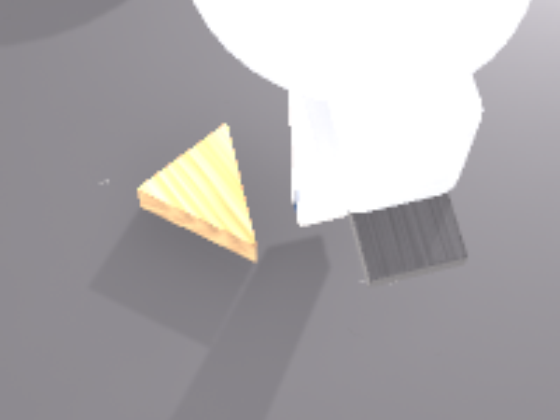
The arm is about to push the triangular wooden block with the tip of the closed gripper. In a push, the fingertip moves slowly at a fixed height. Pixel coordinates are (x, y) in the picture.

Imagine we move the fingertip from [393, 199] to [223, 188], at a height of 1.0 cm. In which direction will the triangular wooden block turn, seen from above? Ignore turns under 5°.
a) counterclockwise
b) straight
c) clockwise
b
